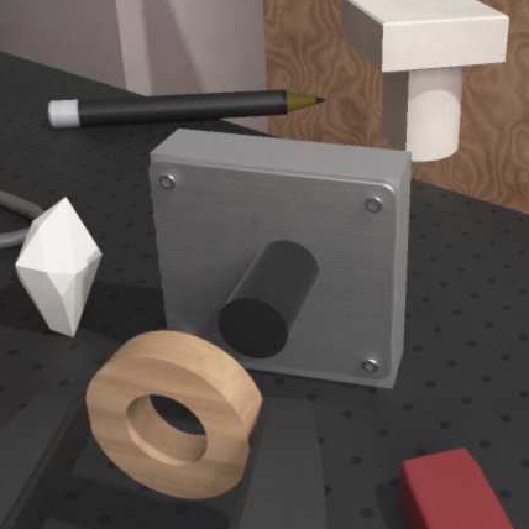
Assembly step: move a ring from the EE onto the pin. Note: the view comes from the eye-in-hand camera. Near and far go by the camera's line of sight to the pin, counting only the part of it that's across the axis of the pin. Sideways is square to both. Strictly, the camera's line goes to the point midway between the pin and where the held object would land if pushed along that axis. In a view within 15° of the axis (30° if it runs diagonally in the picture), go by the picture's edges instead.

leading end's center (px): [187, 401]
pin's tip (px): [252, 328]
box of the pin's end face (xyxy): [218, 297, 287, 358]
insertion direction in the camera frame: [0.17, -0.43, 0.89]
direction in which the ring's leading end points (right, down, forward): [0.24, -0.42, 0.88]
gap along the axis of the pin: 27 mm
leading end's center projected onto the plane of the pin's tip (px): [234, 325]
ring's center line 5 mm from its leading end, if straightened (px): [177, 417]
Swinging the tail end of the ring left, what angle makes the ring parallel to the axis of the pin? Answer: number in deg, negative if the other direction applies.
-4
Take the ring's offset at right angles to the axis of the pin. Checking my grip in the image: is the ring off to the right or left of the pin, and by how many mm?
Left, 4 mm
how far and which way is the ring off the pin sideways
4 mm left
